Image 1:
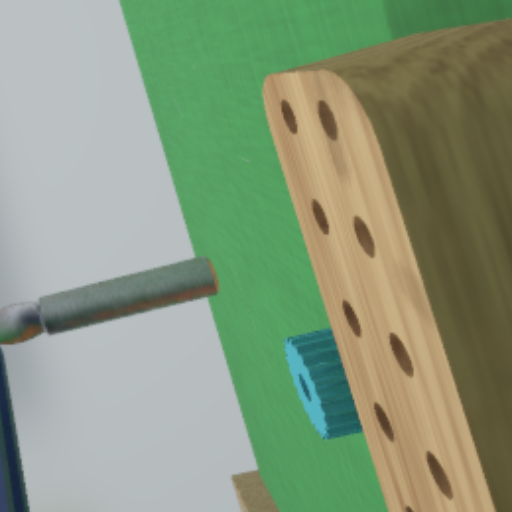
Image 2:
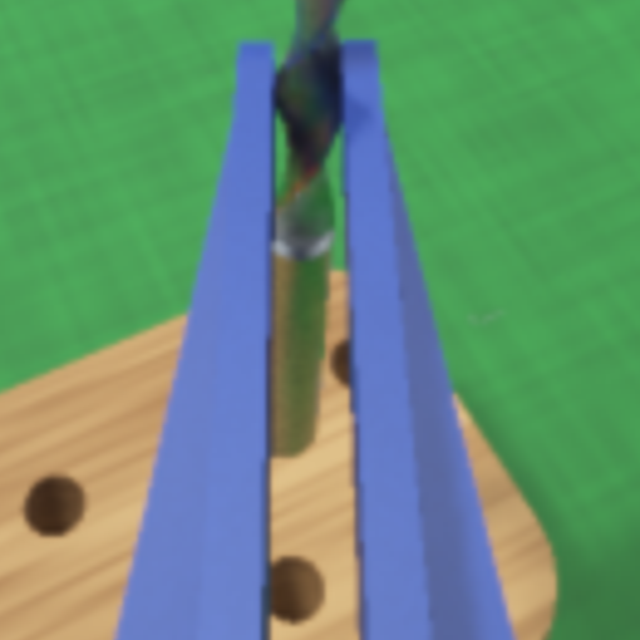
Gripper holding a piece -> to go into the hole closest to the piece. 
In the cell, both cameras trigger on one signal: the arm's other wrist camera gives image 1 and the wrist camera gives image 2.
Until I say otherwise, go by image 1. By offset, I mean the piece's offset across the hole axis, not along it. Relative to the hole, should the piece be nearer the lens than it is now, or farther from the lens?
Nearer
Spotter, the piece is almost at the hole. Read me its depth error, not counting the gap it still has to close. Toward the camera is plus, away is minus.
-3.0 mm
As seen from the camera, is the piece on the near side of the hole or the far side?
far
